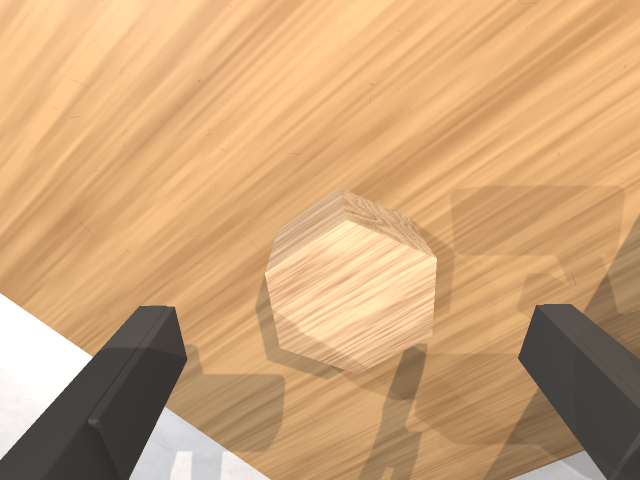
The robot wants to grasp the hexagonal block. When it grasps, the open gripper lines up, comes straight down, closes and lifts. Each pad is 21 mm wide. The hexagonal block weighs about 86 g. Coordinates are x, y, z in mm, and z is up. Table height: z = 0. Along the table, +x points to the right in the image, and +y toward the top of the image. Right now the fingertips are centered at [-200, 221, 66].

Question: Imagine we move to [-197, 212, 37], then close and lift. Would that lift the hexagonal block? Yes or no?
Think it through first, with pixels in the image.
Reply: Open fingertips: [220, 302] and [485, 301]
Their height above the table: 37 mm
Way in: clear.
The fingers overlap it by 3 mm from their tips.
Width at the pads: 65 mm
Once gripped, the pads press on it about 5° from head-on.
Weight: about 86 g
Center of mass: [348, 278], 1 mm horizontally from the middle of where it's gripped
The pads can hold that.
Answer: Yes

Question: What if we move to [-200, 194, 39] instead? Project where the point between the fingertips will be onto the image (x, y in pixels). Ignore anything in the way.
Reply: [344, 339]
